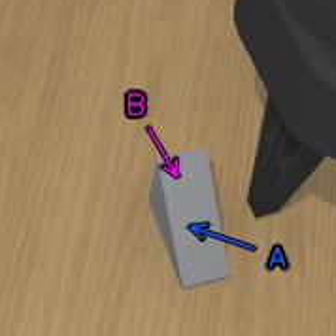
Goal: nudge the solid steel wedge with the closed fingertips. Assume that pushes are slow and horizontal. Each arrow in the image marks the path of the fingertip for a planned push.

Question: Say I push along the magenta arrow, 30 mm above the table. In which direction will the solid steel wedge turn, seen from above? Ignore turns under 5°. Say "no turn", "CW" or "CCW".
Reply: no turn
